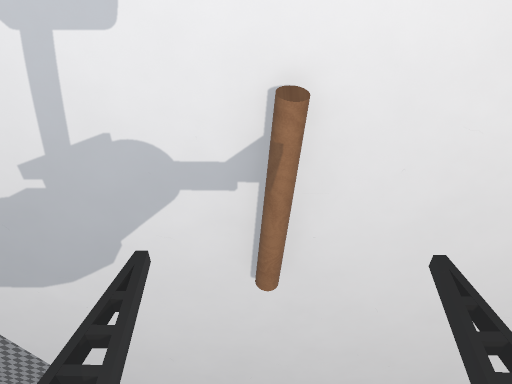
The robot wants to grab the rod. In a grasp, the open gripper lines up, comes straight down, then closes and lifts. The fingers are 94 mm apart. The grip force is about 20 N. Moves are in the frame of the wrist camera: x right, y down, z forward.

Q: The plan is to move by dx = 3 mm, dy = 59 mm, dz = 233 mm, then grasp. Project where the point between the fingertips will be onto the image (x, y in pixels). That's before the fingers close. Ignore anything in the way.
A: [271, 282]

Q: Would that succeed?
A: Yes

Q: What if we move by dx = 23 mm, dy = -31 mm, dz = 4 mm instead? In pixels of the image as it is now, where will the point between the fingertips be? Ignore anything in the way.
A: [354, 166]

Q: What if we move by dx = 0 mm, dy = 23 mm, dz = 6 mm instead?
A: [288, 322]

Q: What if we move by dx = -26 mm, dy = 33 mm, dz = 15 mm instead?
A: [217, 339]

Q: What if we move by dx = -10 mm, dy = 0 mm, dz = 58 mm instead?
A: [258, 238]

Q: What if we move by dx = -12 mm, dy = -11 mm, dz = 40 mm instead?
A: [253, 218]

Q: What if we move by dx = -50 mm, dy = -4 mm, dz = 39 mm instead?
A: [164, 233]

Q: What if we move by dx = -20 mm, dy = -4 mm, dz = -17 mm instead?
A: [227, 253]

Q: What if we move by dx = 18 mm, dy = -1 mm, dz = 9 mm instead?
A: [339, 251]
